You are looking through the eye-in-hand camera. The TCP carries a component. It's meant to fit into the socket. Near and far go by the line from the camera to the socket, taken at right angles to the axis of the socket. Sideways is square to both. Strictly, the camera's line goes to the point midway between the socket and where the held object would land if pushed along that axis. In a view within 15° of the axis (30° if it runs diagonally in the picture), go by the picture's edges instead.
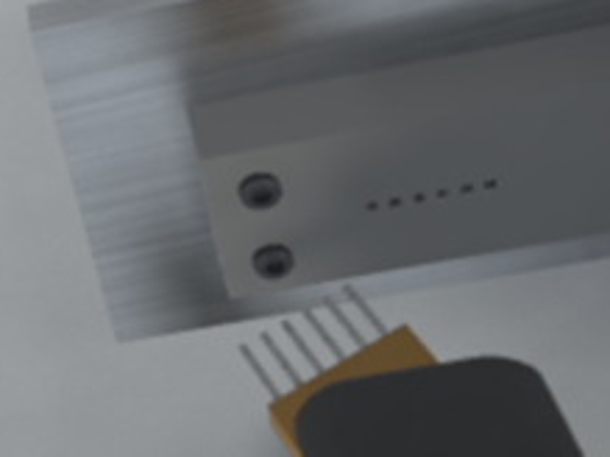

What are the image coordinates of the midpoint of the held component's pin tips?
(294, 316)

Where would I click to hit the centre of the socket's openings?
(430, 196)

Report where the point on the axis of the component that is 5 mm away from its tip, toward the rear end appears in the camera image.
(326, 357)

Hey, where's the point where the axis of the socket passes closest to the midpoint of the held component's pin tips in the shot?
(471, 277)

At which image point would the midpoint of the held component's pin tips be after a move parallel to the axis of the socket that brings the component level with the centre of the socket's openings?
(267, 234)

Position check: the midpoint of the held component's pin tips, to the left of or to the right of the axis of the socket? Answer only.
left

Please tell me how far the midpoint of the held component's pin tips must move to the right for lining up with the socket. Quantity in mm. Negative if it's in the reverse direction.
+17.8

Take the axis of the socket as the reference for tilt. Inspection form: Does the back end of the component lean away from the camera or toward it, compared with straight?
The back end leans 11.2° away from the camera.

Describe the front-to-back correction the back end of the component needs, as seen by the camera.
Leaning toward the camera

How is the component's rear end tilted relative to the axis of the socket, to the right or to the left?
right
